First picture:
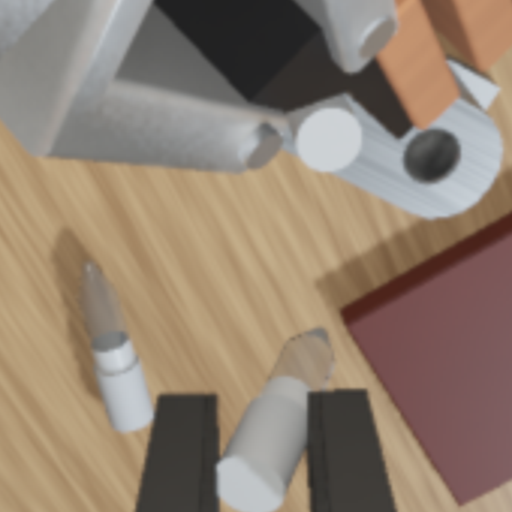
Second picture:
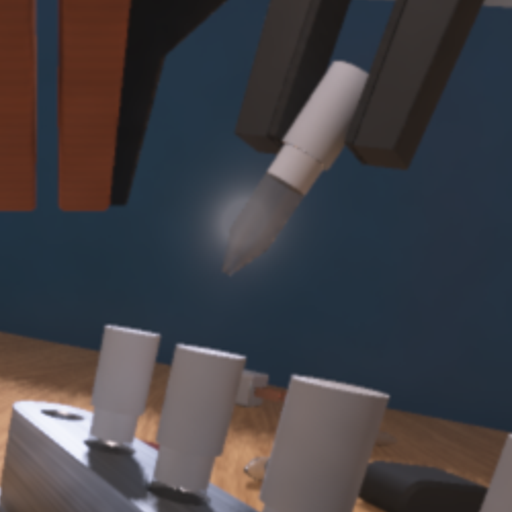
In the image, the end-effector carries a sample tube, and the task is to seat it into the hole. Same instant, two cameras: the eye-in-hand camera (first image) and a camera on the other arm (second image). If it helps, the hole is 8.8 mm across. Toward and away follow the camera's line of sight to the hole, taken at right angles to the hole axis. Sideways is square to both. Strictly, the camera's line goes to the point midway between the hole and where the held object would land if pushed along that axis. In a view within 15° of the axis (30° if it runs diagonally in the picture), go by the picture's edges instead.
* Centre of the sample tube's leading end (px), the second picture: [225, 272]
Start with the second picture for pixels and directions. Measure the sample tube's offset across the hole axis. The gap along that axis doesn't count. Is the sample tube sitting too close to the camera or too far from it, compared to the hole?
Too close
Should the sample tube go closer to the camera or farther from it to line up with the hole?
Farther
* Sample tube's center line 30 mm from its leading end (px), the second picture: [328, 120]
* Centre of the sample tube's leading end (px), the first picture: [320, 331]
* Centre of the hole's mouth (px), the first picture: [431, 156]
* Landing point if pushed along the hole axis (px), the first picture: [292, 235]
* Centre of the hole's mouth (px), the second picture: [62, 415]
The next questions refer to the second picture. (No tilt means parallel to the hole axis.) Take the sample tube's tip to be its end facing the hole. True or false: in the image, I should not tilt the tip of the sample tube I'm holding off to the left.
True
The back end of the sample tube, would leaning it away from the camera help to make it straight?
Yes
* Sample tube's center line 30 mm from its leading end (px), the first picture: [264, 451]
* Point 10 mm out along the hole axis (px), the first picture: [445, 179]
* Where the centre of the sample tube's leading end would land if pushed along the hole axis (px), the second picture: [186, 440]
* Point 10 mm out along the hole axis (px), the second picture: [70, 369]
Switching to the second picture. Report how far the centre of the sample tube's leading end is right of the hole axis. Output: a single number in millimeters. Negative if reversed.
+26.7
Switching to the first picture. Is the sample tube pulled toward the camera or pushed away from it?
pushed
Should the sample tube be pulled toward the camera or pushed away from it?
pulled
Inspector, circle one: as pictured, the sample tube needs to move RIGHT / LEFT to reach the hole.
Right
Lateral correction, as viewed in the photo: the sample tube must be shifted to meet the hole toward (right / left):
Right
